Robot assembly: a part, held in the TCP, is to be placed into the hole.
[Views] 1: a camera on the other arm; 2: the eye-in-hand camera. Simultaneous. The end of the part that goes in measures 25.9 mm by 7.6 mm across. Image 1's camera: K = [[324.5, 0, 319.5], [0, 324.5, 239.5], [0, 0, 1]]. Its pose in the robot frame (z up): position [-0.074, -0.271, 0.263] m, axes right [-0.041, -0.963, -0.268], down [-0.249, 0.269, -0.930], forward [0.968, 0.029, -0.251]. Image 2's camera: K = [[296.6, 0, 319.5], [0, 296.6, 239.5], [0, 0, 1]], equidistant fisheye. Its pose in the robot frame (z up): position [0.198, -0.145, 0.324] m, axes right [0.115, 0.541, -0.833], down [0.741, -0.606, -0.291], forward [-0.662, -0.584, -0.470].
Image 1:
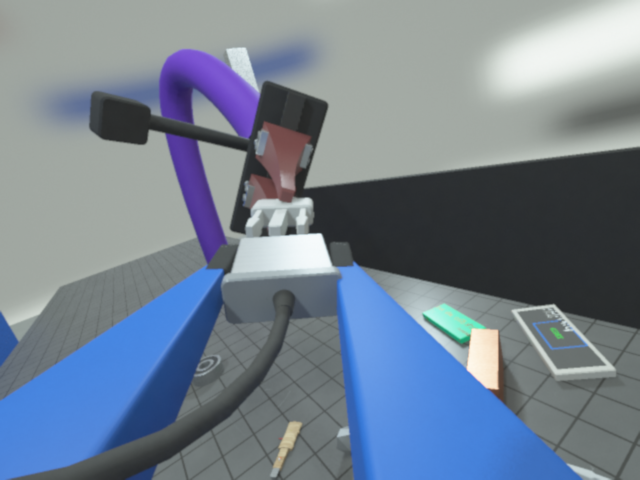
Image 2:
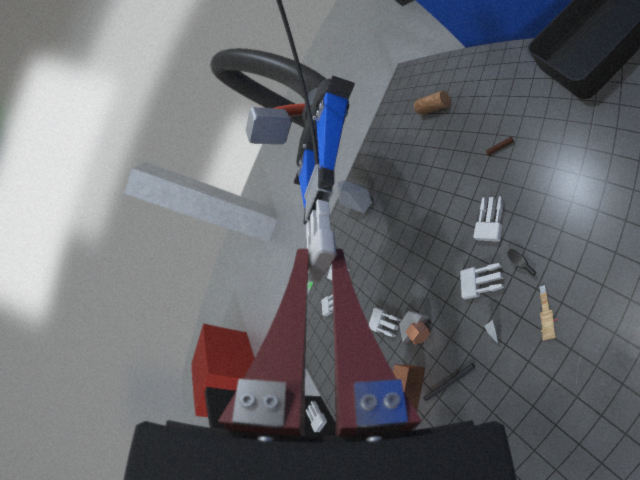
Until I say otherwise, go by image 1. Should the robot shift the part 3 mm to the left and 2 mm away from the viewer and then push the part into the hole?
Not yet. That move goes the wrong way. Swing the part's rear end 6 deg to the left and 3 deg toward the viewer, pivoting on its tip. Move the part 3 mm to the right and 2 mm away from the viewer. Then guide it straight in.
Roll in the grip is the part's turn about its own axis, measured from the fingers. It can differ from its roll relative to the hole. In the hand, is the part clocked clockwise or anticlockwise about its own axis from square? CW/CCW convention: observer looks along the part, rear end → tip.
Clockwise
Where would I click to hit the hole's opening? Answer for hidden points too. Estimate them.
x=282, y=250
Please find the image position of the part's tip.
x=275, y=234
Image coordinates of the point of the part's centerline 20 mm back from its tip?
x=280, y=221
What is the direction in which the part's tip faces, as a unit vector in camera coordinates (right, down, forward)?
[0.02, 0.32, -0.95]
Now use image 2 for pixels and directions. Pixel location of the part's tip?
x=317, y=213
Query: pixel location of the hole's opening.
x=318, y=207
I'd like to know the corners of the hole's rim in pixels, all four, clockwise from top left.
x=318, y=189, x=330, y=193, x=318, y=222, x=306, y=219
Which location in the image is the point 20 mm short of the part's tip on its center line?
x=318, y=235
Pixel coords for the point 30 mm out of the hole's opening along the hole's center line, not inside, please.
x=318, y=234
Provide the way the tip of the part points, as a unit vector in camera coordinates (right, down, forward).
[-0.03, -0.74, 0.67]
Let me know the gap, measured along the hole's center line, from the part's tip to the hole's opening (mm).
12
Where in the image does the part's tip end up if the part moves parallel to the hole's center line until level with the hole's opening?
x=317, y=203
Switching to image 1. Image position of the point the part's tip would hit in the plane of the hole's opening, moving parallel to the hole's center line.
x=275, y=246
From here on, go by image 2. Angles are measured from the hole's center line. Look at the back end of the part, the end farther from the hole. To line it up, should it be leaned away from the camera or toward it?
Toward it
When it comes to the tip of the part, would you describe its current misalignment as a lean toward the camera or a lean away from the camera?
Toward
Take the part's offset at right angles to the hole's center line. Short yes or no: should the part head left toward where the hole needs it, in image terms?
No
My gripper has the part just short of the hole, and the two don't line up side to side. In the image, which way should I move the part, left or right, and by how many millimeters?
Right, 1 mm
